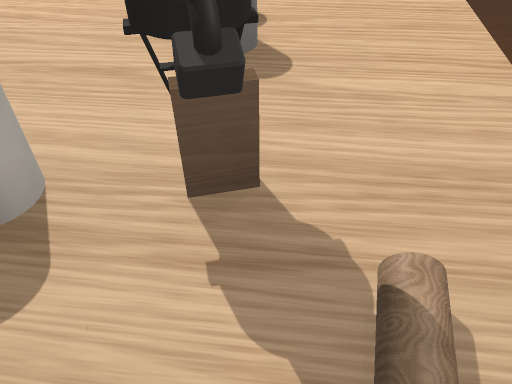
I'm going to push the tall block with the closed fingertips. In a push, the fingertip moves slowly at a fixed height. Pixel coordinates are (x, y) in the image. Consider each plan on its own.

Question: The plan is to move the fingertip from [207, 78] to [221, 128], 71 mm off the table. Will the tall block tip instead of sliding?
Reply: Yes.

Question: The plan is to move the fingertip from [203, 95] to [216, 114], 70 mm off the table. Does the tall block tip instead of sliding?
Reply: Yes
